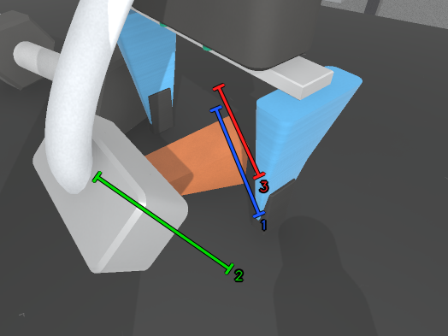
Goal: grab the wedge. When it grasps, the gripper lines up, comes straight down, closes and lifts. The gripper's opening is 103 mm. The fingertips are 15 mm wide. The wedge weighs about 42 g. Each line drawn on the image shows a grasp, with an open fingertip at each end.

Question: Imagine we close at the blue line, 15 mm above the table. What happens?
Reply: It's held firmly, and lifts cleanly.
